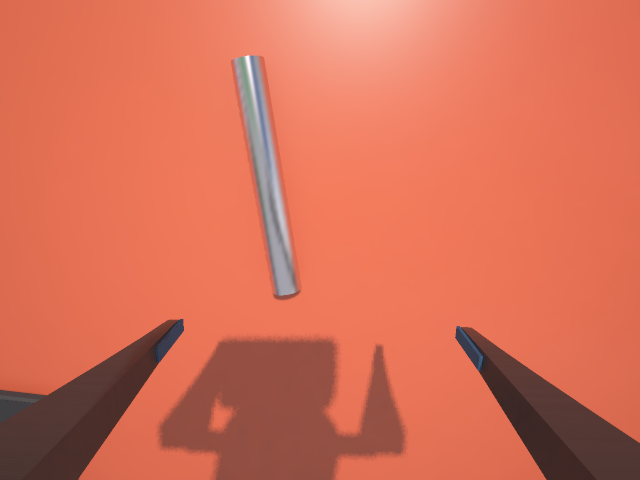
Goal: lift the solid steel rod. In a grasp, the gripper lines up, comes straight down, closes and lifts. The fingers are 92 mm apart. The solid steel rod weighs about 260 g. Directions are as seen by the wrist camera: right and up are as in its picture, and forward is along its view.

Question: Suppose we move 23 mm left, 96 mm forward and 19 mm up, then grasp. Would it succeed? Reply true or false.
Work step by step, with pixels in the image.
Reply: Open fingertips: (203, 255) and (359, 259)
Their height above the table: 15 mm
Way in: clear.
The fingers overlap it by 3 mm from their tips.
They meet a corner or a slope.
That's too steep for friction to hold.
Answer: false
